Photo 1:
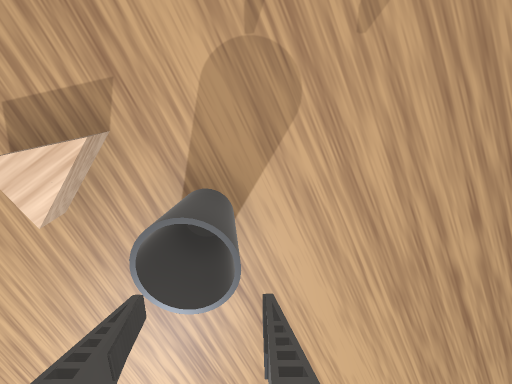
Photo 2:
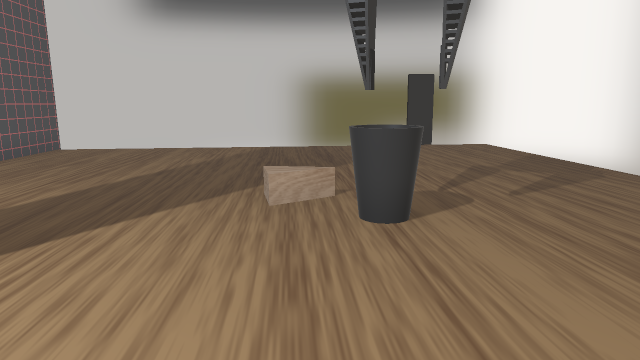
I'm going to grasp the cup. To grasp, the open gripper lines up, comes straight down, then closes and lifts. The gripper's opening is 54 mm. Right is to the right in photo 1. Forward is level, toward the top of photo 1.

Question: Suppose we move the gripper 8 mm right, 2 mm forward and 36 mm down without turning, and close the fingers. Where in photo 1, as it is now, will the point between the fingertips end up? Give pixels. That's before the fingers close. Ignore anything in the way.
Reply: (227, 260)

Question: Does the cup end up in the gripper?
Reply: Yes

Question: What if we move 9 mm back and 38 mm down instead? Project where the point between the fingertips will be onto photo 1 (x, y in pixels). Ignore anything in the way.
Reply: (215, 274)

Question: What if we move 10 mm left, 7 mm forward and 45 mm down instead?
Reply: (199, 244)

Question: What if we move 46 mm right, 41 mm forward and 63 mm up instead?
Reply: (358, 348)

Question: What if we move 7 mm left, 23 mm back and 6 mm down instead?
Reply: (193, 335)
